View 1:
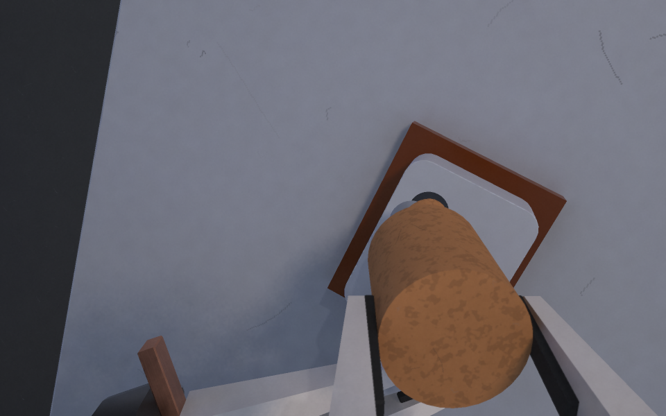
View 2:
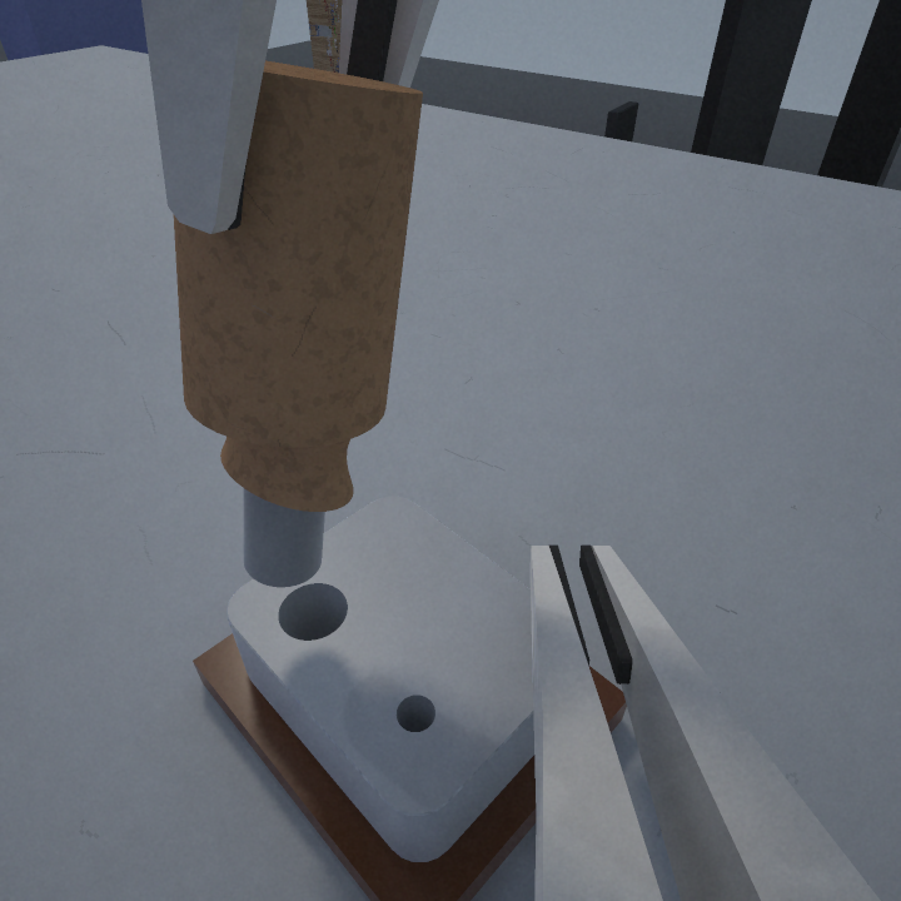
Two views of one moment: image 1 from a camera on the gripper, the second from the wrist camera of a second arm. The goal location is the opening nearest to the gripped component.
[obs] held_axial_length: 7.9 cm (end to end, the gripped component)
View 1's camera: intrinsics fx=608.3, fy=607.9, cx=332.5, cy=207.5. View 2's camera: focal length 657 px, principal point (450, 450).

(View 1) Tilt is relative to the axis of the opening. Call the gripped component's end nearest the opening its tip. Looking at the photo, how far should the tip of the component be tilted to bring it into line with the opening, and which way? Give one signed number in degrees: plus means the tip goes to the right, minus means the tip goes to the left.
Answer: 12°

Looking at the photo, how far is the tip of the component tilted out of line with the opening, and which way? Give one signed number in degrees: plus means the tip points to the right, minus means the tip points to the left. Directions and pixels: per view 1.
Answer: -12°

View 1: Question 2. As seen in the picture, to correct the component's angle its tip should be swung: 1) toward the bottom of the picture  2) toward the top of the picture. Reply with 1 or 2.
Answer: 1

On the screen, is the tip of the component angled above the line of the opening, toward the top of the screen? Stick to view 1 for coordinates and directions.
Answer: Yes

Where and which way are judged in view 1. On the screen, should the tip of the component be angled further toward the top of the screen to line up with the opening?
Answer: No

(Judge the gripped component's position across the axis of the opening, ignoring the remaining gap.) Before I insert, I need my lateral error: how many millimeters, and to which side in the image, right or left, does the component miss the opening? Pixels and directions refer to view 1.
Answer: 4.4 mm, left

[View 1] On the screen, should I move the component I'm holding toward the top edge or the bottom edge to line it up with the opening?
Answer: bottom

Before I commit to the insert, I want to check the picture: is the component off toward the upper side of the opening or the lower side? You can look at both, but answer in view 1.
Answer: It's off toward the upper side in the picture.
